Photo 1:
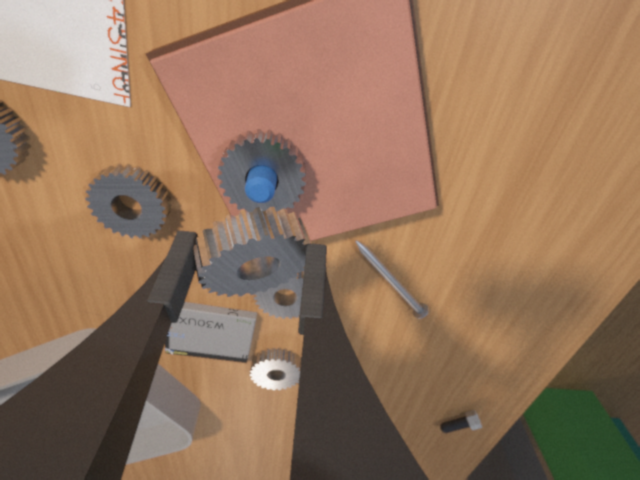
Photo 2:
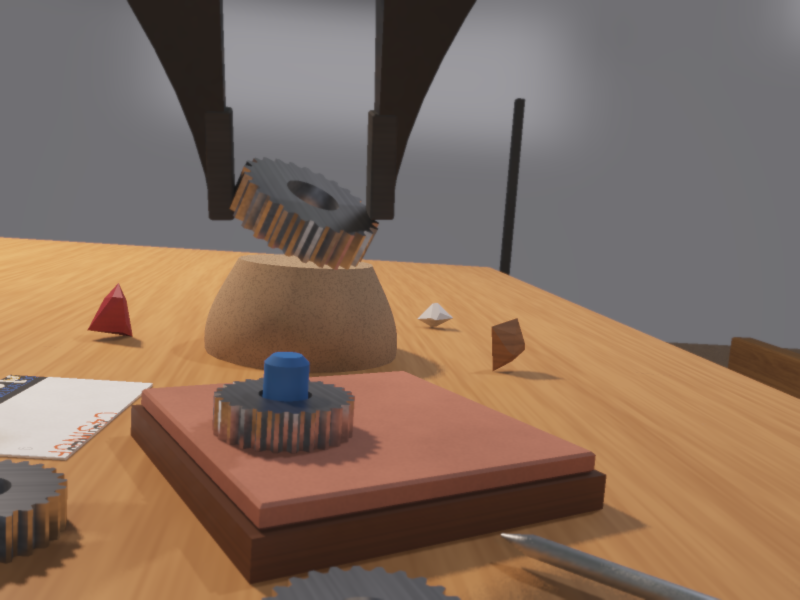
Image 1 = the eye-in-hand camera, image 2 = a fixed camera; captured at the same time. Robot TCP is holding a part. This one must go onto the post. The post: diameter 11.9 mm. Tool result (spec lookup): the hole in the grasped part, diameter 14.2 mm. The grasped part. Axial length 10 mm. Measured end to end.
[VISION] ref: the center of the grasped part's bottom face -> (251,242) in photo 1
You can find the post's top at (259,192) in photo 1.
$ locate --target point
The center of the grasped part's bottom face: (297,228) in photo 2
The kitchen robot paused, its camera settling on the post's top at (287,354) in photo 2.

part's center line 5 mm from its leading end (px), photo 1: (255,255)
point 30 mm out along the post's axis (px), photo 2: (293,240)
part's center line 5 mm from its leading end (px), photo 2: (305,211)
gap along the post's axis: 33.3 mm
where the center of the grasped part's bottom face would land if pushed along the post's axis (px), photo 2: (290,354)
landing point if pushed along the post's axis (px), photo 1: (261,192)
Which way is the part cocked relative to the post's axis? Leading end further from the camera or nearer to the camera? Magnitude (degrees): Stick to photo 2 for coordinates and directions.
21 degrees further
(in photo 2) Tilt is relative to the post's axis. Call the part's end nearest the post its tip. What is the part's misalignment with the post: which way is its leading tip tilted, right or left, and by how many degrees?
Left, 20 degrees
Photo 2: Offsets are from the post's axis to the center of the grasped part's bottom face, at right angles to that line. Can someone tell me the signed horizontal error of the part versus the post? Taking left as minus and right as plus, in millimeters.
+0.8 mm
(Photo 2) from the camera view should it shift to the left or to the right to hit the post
to the left
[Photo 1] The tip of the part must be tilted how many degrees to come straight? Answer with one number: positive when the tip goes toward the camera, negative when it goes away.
-18°
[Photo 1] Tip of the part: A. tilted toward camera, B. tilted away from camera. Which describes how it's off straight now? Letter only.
A
